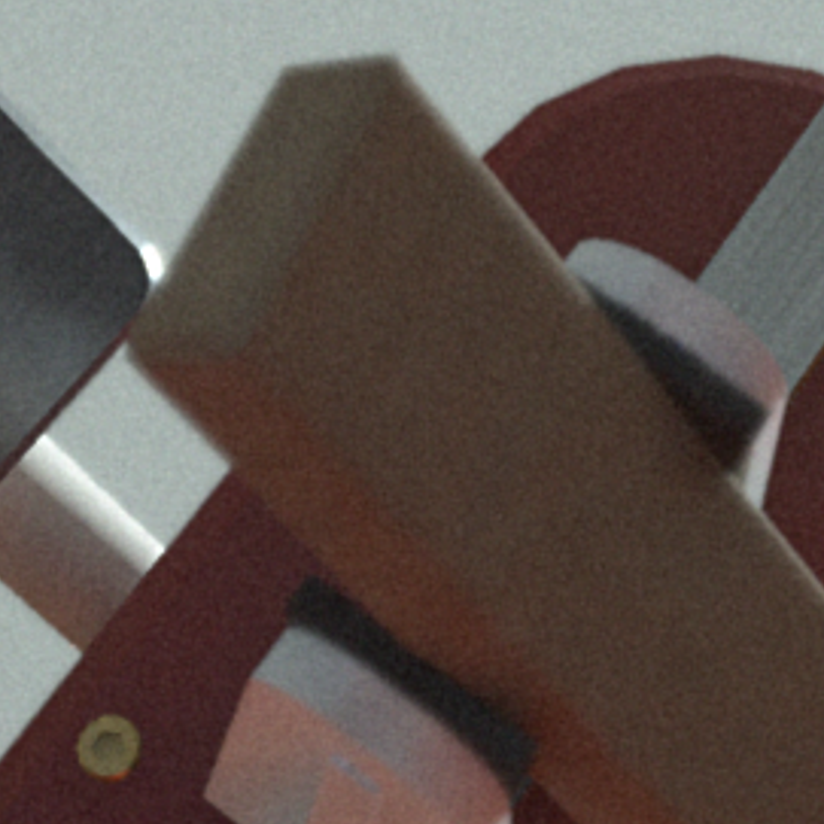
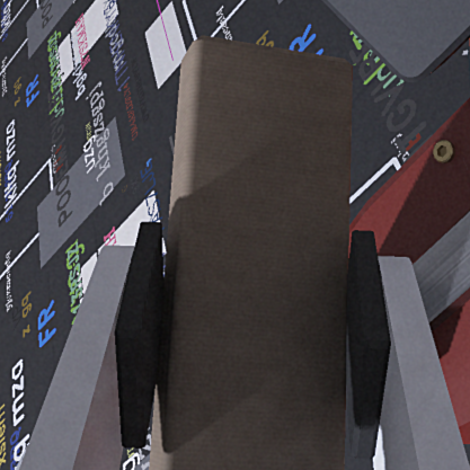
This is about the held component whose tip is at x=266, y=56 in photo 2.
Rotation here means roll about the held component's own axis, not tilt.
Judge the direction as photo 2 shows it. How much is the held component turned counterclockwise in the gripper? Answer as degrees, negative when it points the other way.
-16
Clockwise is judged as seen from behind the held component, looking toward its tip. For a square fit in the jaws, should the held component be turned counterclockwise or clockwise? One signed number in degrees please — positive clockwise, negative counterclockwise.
-16
